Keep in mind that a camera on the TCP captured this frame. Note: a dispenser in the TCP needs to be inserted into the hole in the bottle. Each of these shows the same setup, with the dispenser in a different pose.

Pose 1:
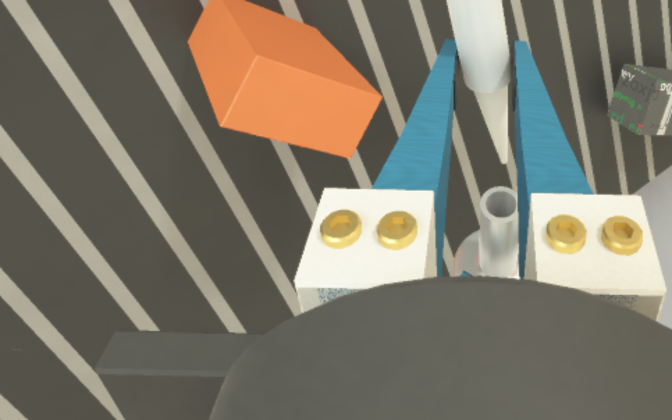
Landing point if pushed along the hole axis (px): (501, 217)

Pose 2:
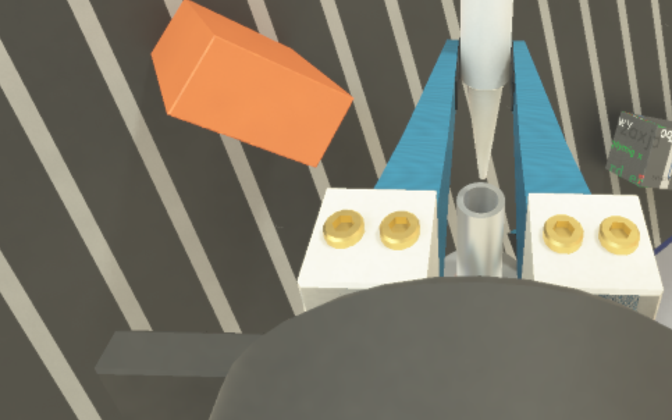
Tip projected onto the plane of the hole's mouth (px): (482, 195)

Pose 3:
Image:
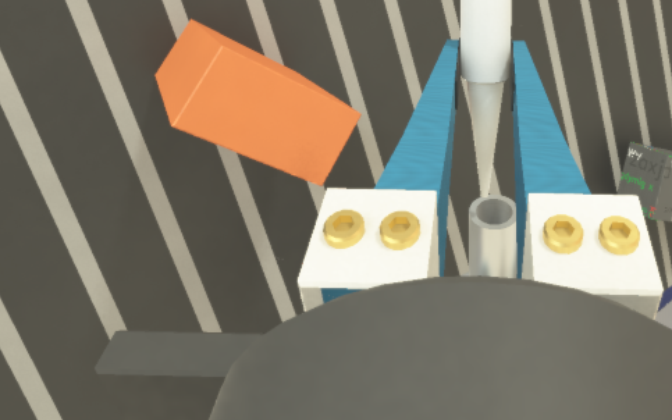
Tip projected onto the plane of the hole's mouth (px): (484, 217)

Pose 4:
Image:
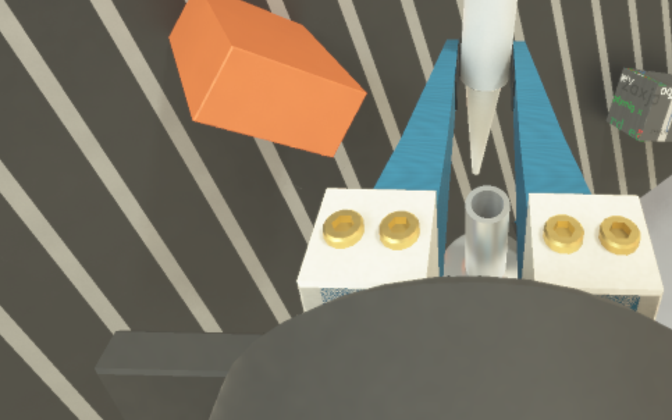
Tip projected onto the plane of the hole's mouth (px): (475, 212)

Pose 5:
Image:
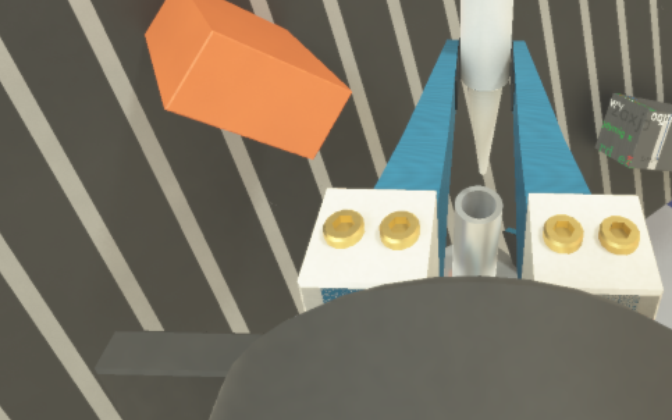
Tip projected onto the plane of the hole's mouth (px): (481, 193)

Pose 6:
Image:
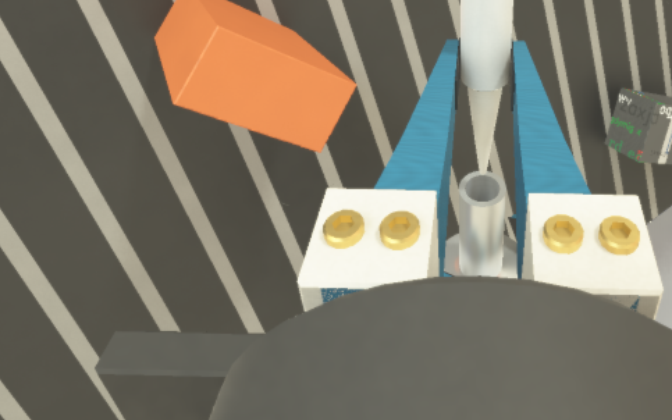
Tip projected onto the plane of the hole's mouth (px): (482, 188)

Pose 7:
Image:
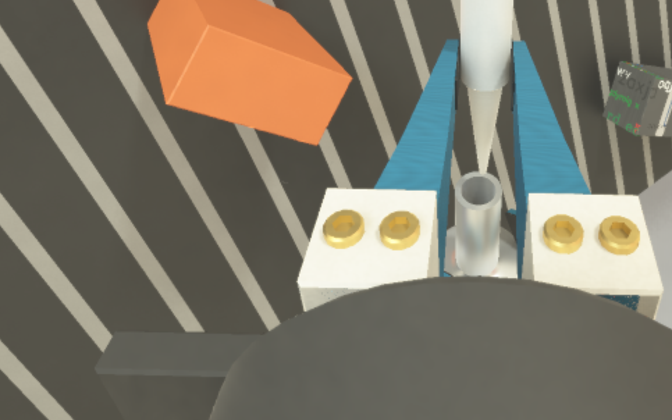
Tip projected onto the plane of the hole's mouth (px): (482, 187)
